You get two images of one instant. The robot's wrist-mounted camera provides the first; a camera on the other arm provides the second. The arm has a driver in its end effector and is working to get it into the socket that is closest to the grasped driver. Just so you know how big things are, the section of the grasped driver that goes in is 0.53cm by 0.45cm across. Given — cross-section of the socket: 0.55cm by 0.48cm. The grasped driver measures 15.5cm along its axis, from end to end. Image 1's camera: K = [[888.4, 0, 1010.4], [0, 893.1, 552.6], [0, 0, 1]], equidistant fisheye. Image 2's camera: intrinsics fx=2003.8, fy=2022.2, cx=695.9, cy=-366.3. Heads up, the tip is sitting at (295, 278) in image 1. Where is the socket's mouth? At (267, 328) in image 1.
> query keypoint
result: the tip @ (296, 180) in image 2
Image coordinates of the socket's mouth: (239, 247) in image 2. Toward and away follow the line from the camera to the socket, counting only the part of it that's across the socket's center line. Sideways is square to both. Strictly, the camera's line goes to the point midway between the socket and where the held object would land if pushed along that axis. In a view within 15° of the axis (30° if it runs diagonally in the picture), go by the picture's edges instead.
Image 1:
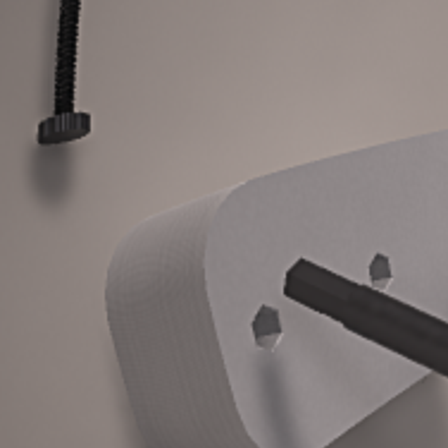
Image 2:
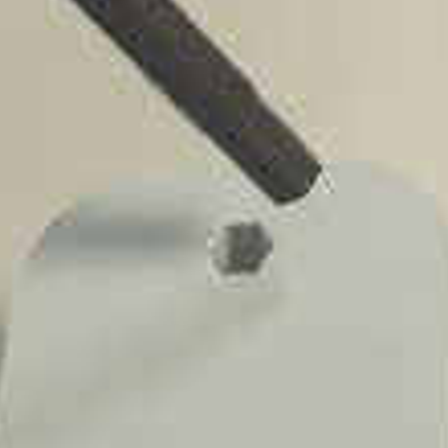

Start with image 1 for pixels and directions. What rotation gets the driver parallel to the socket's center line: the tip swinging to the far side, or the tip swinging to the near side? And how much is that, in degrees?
Far side, 4.3°
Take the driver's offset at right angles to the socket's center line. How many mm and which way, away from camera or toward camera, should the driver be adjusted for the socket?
1 mm away from the camera.
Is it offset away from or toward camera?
Toward
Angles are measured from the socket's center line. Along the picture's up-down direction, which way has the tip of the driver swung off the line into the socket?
Upward
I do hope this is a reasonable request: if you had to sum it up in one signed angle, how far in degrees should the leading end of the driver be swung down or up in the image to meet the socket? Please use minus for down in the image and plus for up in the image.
-26.9°
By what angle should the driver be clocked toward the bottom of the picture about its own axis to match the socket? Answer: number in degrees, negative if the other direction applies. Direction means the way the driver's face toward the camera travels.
3.7
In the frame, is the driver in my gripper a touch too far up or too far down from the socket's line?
up
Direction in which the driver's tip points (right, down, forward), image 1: [-0.89, -0.40, -0.22]
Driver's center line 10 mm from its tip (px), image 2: (228, 109)
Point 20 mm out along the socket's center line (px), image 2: (214, 84)
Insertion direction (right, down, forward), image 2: [-0.04, 0.80, 0.60]
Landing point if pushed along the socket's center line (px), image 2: (303, 238)
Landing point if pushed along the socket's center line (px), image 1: (255, 287)
